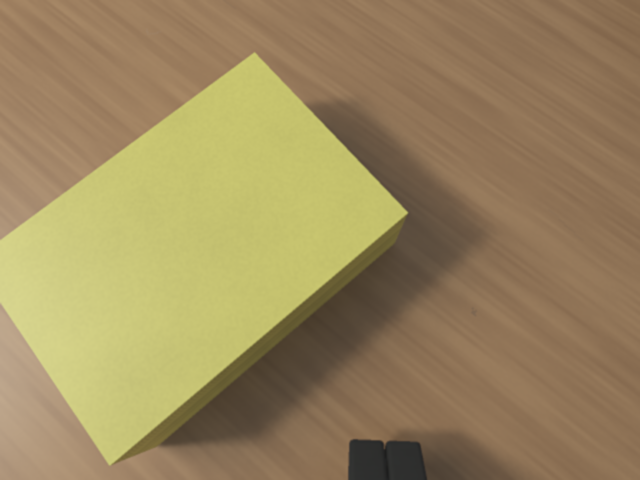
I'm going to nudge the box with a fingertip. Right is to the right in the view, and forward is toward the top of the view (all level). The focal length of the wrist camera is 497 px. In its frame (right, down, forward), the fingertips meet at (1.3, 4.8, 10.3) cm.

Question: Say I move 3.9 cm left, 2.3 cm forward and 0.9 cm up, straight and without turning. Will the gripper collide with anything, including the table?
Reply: Yes

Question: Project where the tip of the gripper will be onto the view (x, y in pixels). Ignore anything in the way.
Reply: (192, 356)
